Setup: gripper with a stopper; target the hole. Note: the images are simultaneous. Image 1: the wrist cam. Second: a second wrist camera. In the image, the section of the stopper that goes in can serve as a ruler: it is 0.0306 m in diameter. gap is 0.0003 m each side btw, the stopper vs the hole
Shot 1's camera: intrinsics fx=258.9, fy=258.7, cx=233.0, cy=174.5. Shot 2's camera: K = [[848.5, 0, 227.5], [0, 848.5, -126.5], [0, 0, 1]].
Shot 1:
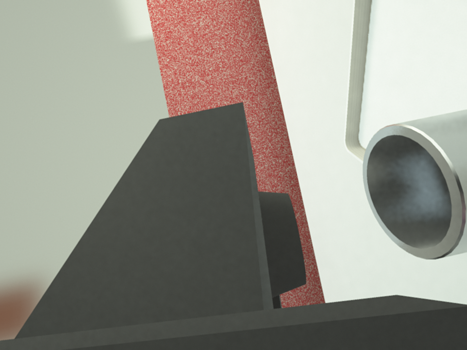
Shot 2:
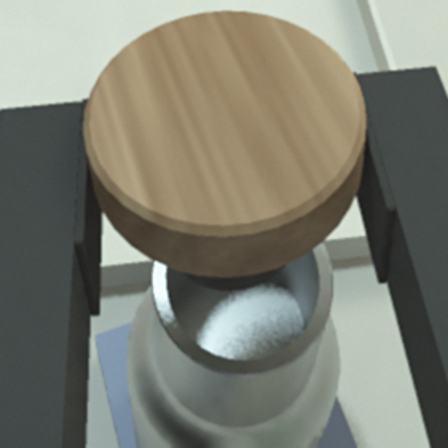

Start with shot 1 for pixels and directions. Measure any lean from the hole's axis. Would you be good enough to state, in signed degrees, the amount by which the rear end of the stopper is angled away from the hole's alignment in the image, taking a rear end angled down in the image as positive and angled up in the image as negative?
-4°
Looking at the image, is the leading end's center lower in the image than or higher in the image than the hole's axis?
lower
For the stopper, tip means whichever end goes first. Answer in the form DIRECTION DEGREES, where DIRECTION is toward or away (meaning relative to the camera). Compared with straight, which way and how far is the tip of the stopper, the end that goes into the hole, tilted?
toward 8
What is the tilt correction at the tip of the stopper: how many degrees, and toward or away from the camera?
8° away from the camera
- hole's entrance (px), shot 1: (400, 191)
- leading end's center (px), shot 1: (295, 236)
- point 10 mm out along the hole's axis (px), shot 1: (365, 198)
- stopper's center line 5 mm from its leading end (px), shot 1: (276, 239)
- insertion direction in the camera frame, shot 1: [0.98, -0.20, 0.04]
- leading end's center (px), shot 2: (230, 226)
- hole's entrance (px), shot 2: (242, 275)
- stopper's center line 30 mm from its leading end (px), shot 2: (224, 110)
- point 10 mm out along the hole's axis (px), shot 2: (245, 253)
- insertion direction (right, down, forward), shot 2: [-0.04, 0.74, 0.67]
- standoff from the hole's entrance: 31.3 mm
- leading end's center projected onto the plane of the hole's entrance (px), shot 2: (224, 299)
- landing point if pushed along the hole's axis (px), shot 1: (408, 212)
